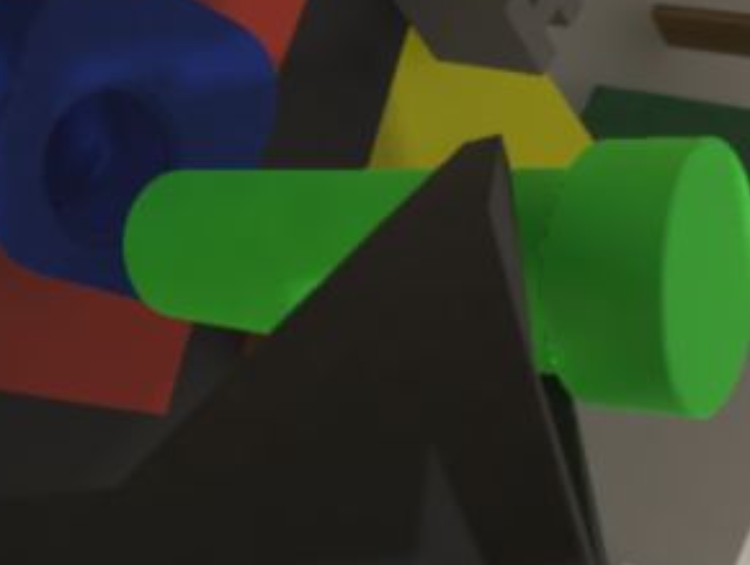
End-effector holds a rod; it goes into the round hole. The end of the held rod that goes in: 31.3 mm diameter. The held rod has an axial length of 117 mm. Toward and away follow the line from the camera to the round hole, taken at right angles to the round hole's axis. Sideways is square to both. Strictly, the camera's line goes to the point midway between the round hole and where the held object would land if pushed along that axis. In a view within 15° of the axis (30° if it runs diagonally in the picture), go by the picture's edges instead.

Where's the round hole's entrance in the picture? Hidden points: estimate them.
(112, 166)
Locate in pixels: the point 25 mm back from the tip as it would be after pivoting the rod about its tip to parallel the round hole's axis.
(254, 275)
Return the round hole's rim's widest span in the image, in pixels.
151
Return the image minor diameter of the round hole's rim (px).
125
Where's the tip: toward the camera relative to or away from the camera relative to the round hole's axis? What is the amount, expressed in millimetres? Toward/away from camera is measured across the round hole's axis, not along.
15 mm away
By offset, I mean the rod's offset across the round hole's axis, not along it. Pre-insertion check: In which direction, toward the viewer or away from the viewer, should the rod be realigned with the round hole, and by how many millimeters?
Toward the viewer, 15 mm
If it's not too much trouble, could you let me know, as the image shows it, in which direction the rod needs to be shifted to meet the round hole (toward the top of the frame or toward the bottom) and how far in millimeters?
Toward the top of the frame, 10 mm
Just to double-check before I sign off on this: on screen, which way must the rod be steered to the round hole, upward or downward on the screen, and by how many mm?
Upward, 10 mm
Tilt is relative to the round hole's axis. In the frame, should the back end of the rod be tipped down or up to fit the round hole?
down
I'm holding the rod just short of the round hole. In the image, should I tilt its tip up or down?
Up
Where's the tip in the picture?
(183, 244)
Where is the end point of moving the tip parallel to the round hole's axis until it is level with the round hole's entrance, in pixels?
(147, 228)
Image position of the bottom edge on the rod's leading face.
(166, 315)
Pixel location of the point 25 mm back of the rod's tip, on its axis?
(260, 250)
